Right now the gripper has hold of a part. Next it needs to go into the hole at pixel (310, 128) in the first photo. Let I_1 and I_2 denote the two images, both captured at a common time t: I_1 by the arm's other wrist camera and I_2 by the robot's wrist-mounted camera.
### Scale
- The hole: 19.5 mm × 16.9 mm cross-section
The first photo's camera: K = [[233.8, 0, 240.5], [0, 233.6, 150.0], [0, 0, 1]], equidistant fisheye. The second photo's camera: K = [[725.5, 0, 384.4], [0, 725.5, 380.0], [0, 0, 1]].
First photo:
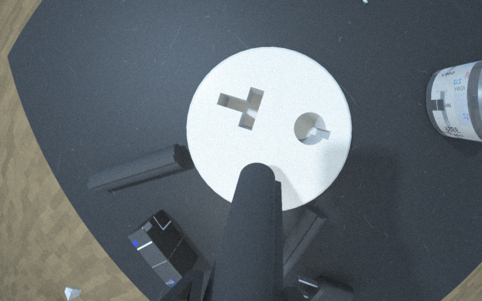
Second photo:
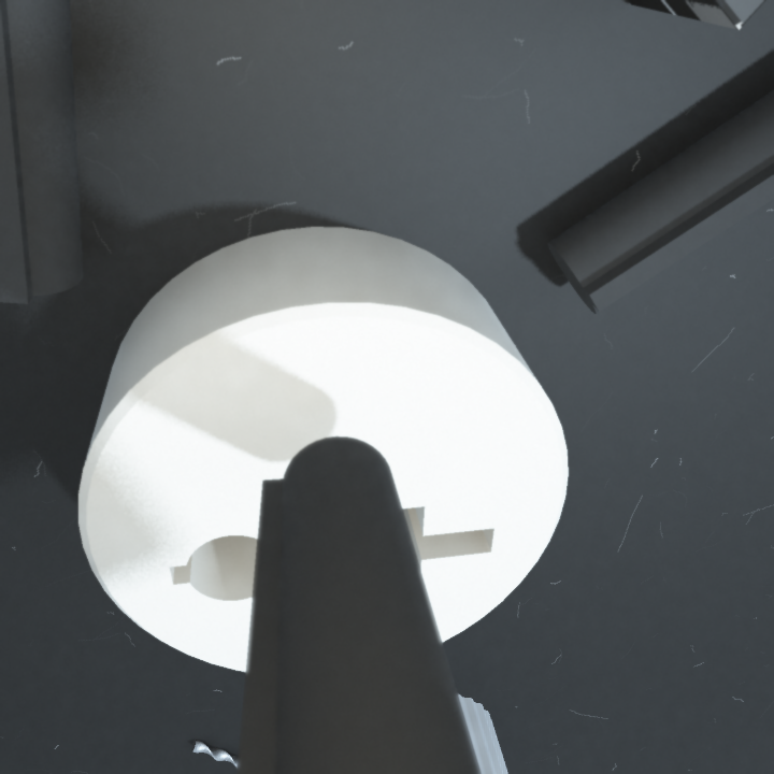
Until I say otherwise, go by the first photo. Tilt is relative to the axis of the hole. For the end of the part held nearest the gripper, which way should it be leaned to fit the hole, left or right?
right

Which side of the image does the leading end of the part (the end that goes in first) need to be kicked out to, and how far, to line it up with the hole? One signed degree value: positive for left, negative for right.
2°

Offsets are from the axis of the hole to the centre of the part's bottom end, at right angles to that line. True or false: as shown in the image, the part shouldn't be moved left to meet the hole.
True

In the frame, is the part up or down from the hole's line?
It's down from the line in the frame.

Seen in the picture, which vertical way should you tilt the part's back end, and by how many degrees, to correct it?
Up, 14°

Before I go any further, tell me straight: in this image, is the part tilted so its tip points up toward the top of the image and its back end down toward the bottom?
Yes

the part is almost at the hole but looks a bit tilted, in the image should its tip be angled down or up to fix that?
its tip should be angled down.
